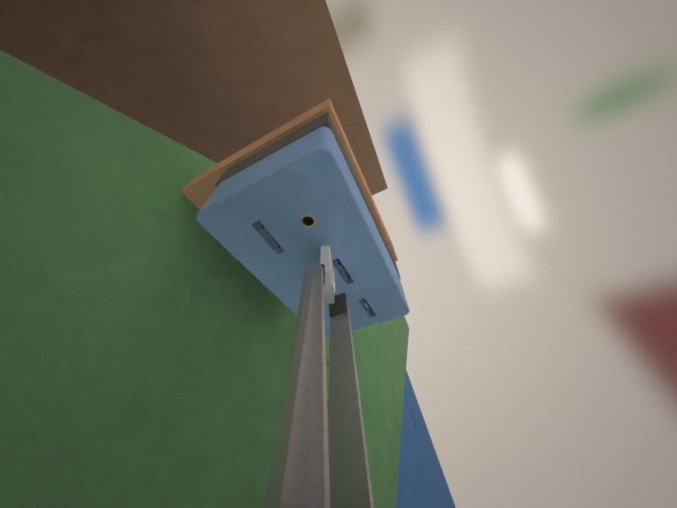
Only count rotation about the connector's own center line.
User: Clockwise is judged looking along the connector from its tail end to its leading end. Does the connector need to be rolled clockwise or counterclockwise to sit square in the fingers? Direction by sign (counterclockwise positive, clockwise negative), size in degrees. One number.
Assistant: 19.8
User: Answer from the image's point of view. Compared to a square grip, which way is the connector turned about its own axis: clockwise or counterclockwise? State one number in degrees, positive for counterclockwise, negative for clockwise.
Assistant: -19.8
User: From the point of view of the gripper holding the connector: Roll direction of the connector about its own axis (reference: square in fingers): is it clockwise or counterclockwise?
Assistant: Clockwise
